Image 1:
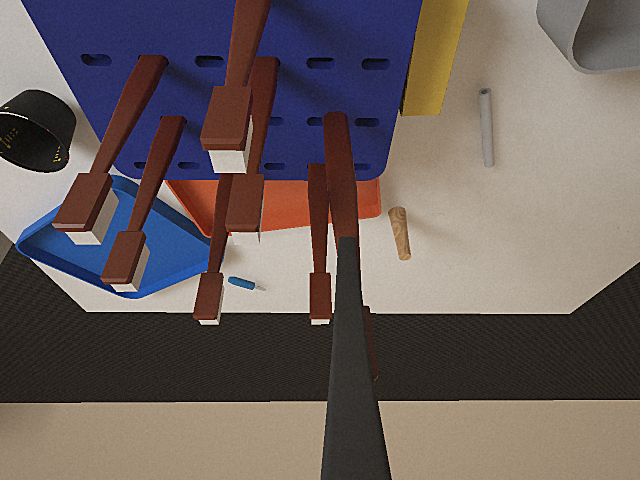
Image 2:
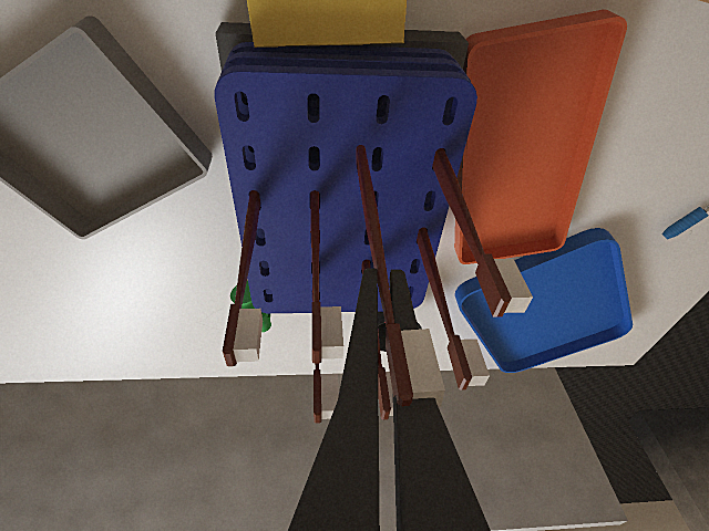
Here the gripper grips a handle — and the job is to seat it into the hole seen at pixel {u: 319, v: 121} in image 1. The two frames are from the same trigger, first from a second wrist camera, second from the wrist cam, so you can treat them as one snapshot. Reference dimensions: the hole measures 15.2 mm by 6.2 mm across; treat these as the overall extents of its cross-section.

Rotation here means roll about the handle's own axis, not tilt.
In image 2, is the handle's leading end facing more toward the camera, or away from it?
away
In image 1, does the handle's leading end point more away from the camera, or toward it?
away
